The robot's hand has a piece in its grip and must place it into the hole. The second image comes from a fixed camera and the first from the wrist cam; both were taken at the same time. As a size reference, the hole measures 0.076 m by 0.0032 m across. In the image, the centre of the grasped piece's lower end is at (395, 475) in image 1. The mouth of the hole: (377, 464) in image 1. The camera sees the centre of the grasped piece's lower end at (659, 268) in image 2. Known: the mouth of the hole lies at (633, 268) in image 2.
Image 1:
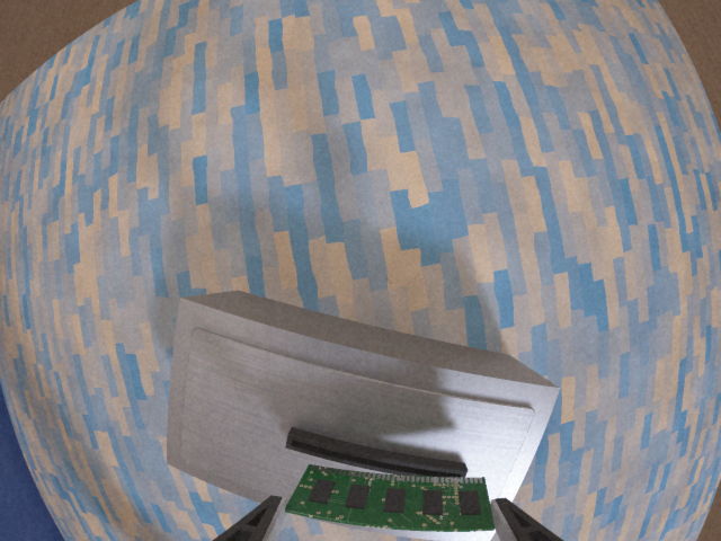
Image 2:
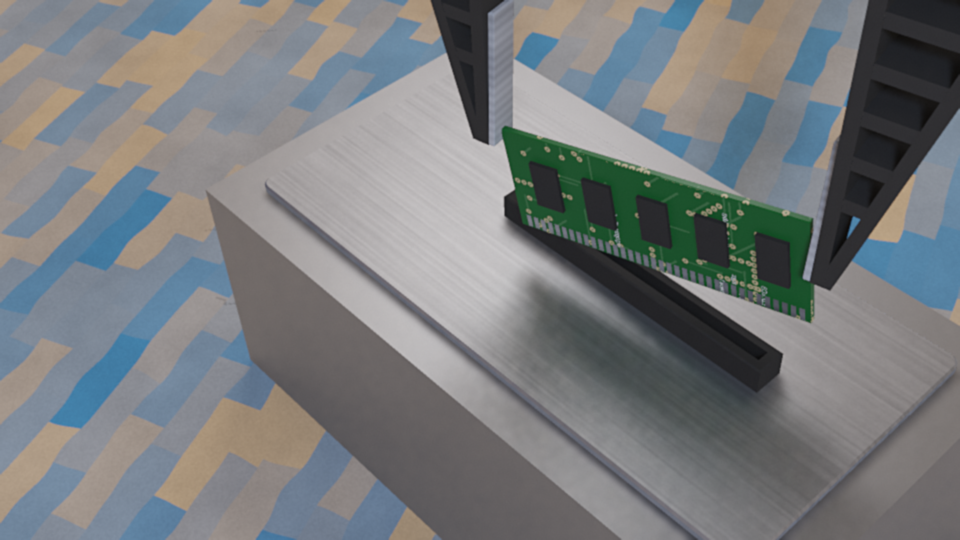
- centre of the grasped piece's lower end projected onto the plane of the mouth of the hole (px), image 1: (395, 468)

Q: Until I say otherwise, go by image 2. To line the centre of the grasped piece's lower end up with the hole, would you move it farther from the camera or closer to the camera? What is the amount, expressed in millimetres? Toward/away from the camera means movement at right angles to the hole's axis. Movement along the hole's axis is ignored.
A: 5 mm farther
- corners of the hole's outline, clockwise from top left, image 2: (517, 195), (526, 189), (767, 352), (758, 359)
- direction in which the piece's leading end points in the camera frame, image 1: [0.19, -0.08, 0.98]
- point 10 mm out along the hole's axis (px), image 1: (377, 476)
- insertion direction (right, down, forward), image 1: [0.07, 0.02, 1.00]

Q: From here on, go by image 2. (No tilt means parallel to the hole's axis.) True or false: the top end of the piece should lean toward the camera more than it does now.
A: False

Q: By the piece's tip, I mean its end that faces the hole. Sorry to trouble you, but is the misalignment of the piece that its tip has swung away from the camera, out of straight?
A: Yes
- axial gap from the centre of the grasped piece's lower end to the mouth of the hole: 6 mm

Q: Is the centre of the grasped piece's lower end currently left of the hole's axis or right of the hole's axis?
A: right

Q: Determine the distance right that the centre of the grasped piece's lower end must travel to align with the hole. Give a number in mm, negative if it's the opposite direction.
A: -6
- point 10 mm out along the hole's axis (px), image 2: (635, 237)
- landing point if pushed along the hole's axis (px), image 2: (657, 286)
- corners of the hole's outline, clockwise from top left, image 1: (292, 439), (461, 474), (459, 479), (291, 445)
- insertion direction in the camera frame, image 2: [0.04, 0.70, 0.71]
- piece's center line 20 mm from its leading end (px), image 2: (650, 205)
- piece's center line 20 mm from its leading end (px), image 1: (390, 508)

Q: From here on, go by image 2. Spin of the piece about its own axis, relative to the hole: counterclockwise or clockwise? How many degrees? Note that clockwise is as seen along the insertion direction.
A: 12 deg counterclockwise

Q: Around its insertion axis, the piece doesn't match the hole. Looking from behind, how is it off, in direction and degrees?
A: Counter-clockwise by 12°

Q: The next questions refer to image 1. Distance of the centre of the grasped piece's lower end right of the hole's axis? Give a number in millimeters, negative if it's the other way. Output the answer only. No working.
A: 7

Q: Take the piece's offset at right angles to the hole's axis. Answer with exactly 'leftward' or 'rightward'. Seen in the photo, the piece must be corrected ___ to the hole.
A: leftward
